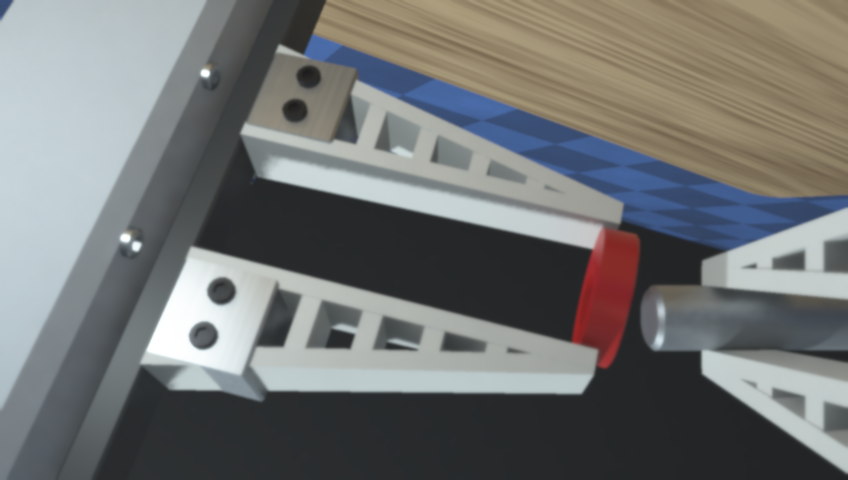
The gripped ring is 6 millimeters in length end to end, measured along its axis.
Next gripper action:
Swing the gripped ring's tail end 14° toward the bottom of the picture and 8° to the near side, pivoting on its leading end. Shift the gripped ring 3 mm toward the bottom of the picture and 1 mm to the near side. Then slide it straight on.
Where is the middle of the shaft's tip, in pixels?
[649, 317]
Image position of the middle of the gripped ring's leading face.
[621, 301]
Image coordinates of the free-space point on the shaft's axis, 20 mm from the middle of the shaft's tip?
[534, 318]
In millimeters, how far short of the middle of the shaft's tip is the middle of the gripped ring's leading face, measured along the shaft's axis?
5 mm
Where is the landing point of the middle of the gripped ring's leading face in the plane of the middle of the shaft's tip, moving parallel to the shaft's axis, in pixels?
[647, 301]
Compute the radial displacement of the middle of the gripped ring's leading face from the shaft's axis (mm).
3
